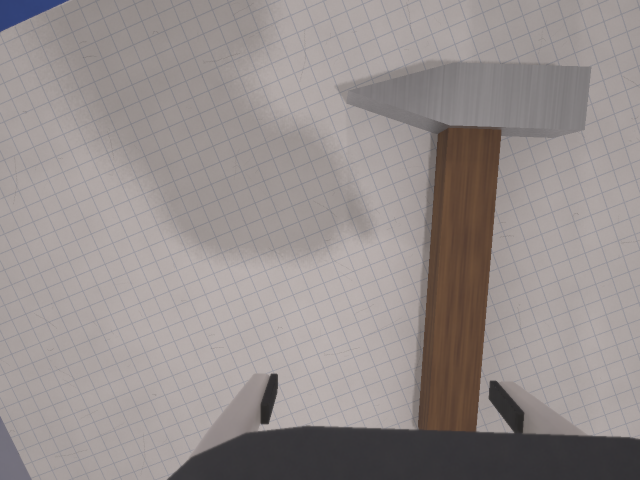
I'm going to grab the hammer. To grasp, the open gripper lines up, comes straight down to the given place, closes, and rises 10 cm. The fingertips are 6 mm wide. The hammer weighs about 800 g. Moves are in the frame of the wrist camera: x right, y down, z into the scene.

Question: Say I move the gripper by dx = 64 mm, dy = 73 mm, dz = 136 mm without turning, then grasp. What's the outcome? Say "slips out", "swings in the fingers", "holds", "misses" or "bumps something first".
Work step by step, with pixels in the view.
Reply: Open fingertips: (404, 427) and (504, 430)
Their height above the table: 9 mm
Way in: clear.
The fingers overlap it by 14 mm from their tips.
Width at the pads: 27 mm
Once gripped, the pads press on it head-on.
Weight: about 800 g
Center of mass: (477, 120), 183 mm horizontally from the middle of where it's gripped
That's more twist than the pads can resist.
Answer: swings in the fingers
